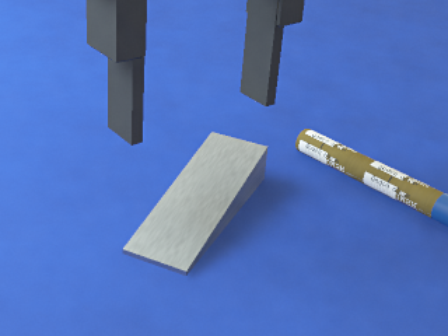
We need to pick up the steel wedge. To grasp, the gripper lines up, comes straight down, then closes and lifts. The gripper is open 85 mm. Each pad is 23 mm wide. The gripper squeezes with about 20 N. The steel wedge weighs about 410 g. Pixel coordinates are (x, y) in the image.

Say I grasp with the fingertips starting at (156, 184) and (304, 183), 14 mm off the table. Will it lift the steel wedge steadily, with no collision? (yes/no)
no
